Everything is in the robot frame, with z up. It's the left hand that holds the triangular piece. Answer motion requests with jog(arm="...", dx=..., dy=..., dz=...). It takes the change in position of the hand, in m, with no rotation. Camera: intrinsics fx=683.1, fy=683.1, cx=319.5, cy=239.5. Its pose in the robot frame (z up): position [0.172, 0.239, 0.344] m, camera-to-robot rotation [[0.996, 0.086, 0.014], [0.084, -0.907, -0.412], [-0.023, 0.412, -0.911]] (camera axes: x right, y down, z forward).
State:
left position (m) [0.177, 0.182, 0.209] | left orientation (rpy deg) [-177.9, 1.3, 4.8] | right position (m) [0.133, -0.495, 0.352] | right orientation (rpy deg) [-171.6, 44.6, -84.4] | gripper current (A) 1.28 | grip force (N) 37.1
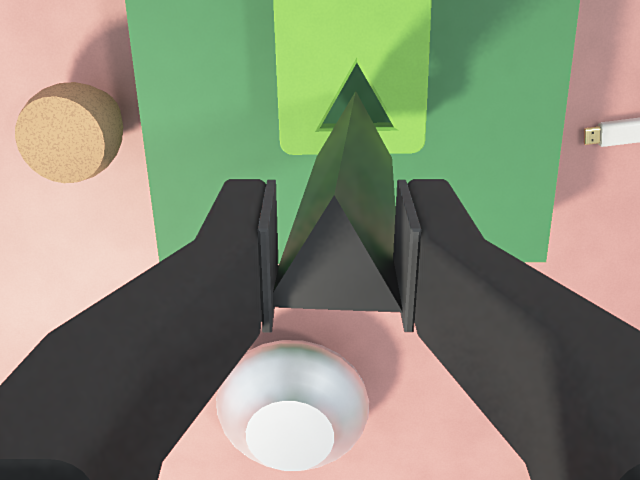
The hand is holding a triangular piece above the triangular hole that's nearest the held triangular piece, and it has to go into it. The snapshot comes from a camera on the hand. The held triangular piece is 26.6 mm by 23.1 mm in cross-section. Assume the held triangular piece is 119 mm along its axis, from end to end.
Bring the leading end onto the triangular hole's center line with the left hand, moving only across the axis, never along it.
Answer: jog(arm="left", dx=0.001, dy=0.006, dz=0.000)

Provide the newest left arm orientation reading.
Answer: [-177.9, 1.3, 4.8]

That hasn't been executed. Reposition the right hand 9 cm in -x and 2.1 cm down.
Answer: jog(arm="right", dx=-0.090, dy=0.000, dz=-0.021)
